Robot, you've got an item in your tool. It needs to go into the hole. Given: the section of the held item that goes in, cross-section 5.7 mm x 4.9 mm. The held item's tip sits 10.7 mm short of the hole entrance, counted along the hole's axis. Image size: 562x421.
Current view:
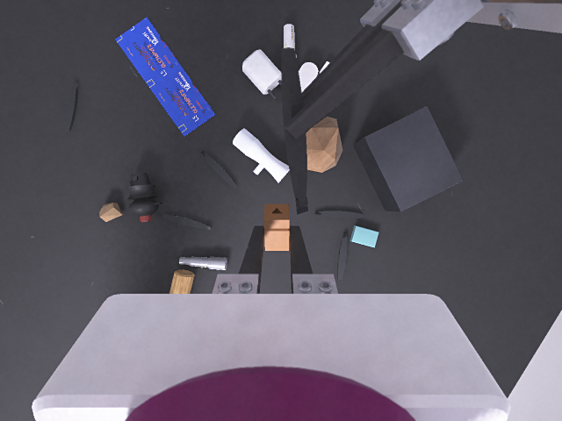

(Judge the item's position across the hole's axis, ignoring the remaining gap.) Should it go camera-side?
No.
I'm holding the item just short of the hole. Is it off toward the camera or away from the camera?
It's off toward the camera.
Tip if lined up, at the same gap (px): (276, 194)
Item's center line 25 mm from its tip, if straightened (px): (303, 162)
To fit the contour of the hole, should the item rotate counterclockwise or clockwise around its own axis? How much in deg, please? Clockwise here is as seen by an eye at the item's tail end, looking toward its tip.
Hard to tell from this view: probably between 46.0° clockwise and 9.0° clockwise. I'd look again from closer, or from another side.
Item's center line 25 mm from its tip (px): (297, 162)
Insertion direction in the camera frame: [0.00, 0.80, 0.60]
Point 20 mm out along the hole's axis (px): (276, 178)
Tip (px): (301, 211)
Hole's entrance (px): (276, 211)
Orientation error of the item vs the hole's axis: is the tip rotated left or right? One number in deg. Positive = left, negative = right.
-6.2
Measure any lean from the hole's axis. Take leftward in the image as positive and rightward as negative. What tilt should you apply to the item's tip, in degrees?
6.2°
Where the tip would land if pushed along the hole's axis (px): (300, 228)
